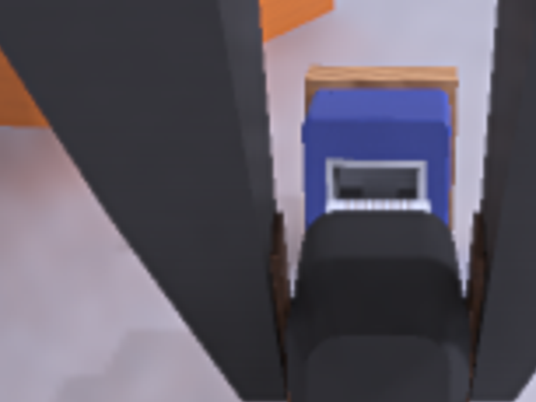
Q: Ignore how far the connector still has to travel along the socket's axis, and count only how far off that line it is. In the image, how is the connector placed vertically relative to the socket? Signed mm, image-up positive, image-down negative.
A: +3.9 mm
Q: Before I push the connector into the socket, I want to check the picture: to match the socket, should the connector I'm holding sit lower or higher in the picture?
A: lower
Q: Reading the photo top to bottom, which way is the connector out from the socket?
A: Toward the top
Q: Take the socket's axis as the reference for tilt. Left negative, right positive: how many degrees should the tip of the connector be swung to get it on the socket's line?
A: 2°
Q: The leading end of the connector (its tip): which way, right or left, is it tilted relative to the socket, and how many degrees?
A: Left, 2°
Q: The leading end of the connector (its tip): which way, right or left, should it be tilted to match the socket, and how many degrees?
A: Right, 2°
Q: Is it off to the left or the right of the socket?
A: right
